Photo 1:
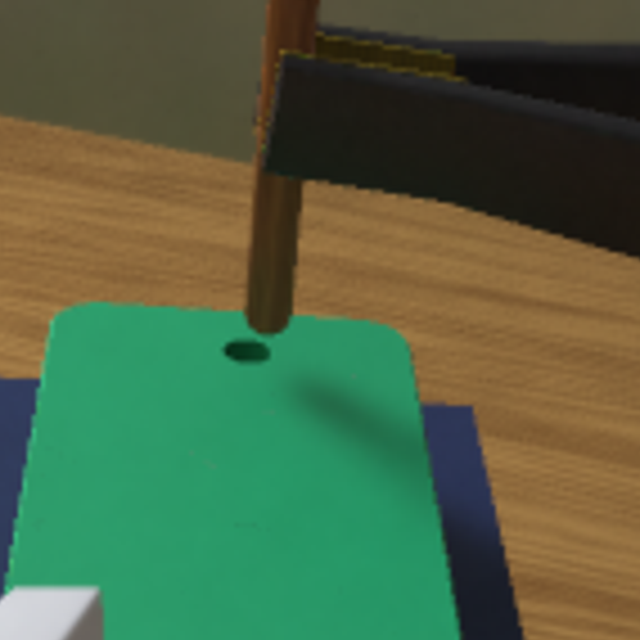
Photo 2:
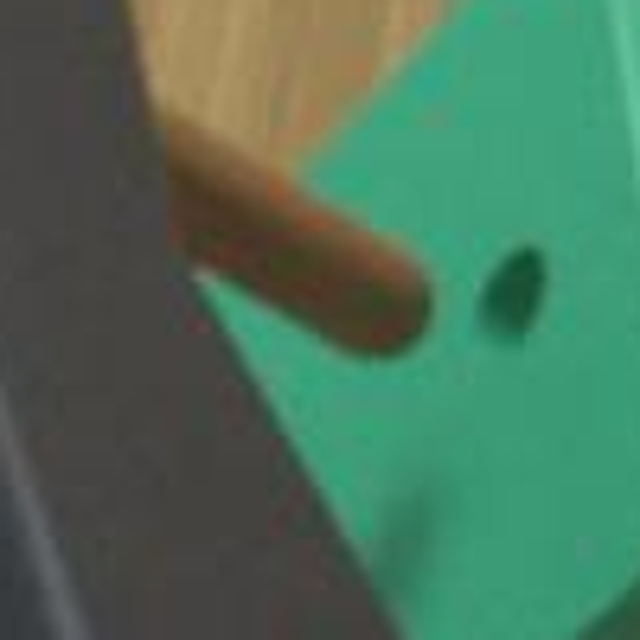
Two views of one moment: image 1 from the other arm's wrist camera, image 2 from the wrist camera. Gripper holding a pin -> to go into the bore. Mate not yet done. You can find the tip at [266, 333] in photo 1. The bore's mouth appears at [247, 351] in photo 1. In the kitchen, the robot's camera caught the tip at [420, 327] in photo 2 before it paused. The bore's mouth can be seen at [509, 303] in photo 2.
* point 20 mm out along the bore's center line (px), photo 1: [259, 219]
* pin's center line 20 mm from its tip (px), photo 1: [277, 193]
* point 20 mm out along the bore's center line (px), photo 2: [196, 146]
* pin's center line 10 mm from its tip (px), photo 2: [272, 239]
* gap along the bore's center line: 4 mm
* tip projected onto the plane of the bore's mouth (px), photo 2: [486, 360]
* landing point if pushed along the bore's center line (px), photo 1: [263, 361]

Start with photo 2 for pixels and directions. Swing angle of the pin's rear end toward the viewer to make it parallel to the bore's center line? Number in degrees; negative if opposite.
-3

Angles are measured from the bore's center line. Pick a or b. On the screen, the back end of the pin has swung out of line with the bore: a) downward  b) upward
b

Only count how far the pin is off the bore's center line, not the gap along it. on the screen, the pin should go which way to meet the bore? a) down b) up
b

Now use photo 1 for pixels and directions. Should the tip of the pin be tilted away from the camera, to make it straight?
Yes
